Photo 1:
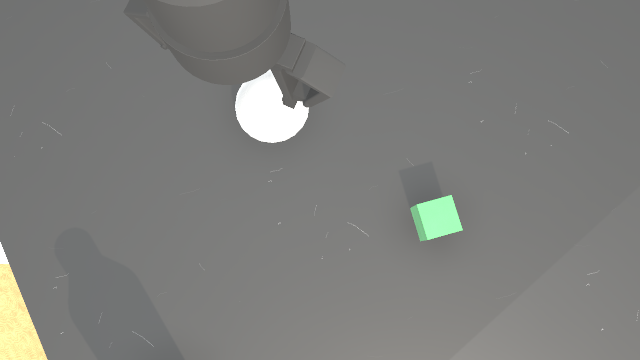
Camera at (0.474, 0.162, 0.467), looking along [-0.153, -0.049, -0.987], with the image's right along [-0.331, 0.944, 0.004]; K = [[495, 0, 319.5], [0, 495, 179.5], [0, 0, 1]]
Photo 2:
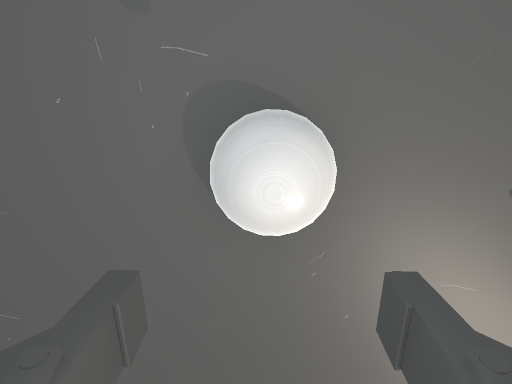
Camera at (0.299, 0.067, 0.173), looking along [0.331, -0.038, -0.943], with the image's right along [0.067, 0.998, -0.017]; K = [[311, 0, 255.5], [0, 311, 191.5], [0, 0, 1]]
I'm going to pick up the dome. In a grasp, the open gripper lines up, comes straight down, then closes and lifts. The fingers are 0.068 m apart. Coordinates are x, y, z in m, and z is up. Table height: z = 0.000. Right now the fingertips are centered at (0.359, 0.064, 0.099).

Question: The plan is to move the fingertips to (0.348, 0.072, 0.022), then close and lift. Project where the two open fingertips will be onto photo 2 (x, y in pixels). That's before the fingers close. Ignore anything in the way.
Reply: (209, 183) and (342, 183)

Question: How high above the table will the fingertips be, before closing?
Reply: 0.022 m

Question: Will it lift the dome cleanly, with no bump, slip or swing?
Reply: No

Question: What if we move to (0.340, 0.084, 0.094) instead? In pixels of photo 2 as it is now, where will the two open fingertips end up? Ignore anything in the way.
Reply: (208, 233) and (450, 233)

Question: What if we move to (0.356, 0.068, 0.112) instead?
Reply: (142, 324) and (418, 326)

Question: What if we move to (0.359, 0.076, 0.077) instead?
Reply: (199, 257) and (392, 258)

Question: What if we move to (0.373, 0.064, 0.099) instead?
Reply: (153, 338) and (376, 340)

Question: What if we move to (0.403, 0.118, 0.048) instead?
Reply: (309, 301) and (451, 302)

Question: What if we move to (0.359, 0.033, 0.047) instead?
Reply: (119, 227) and (269, 227)
